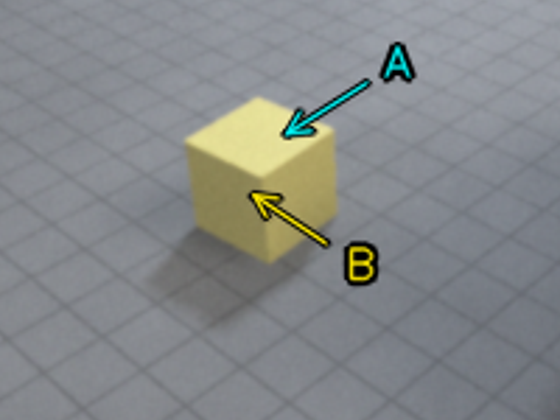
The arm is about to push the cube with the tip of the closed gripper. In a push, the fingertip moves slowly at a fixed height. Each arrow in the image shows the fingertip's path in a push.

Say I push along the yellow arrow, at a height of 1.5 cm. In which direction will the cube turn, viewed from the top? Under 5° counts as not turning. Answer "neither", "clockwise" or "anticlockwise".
clockwise
